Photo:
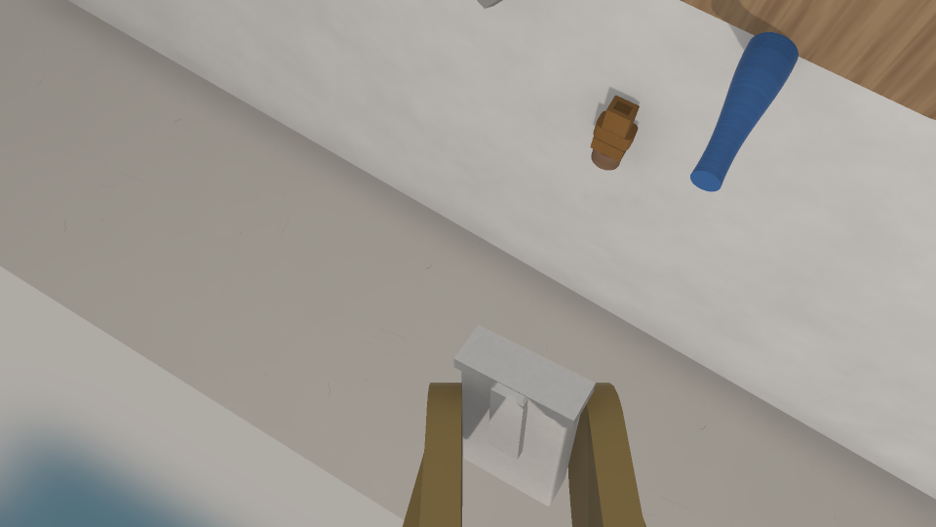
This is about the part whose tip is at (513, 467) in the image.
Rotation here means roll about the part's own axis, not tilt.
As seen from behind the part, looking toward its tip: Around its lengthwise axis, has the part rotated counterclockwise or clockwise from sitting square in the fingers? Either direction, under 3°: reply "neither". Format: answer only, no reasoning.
Clockwise

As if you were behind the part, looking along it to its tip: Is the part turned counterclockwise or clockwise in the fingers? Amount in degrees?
Clockwise, 31°

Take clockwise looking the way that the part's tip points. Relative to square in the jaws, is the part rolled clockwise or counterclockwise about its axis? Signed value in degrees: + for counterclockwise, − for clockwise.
-31

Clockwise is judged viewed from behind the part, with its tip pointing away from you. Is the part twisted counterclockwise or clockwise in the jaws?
Clockwise
